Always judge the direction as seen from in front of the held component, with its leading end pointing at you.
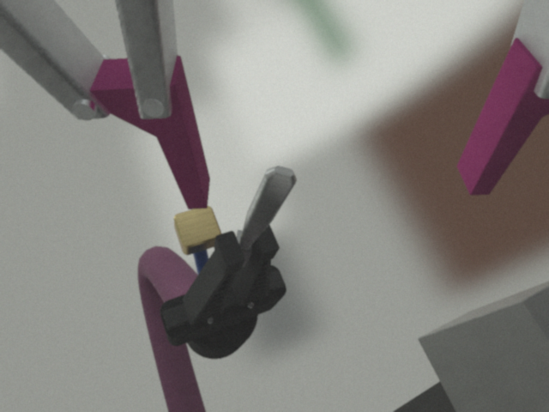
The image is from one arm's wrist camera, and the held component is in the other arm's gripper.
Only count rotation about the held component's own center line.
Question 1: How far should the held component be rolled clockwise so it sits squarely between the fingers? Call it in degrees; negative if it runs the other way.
-30
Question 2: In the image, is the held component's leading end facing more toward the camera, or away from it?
toward
